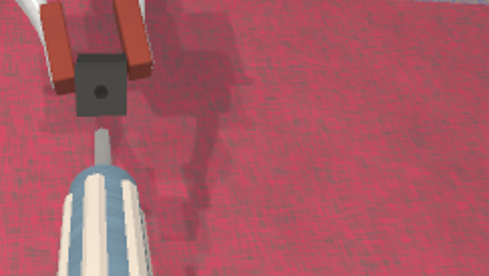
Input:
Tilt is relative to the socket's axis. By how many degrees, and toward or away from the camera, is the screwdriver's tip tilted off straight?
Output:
3 degrees, toward the camera.

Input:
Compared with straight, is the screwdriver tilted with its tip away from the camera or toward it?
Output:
It's tilted with its tip toward the camera.

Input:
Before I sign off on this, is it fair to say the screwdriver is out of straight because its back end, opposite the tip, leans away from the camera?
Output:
Yes

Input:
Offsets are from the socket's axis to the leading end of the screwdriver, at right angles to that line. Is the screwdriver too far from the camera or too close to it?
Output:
Too far from the camera, by 6.4 mm.

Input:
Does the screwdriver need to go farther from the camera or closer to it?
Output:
Closer to the camera, by 6.4 mm.

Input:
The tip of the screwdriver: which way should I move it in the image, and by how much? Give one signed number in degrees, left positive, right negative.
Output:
-2°

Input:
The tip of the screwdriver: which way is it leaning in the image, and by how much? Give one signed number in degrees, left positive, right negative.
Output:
2°

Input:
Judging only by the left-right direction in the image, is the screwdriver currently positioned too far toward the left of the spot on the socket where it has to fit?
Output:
No

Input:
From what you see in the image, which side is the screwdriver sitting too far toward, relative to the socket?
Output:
The right

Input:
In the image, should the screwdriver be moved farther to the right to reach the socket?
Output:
No
